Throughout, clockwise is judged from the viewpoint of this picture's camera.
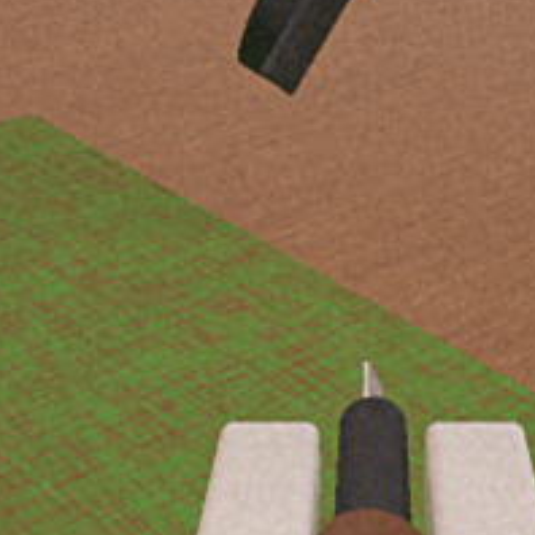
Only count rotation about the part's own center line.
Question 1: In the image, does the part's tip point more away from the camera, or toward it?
Away
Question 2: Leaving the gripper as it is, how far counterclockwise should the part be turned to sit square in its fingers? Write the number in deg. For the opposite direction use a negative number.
-24
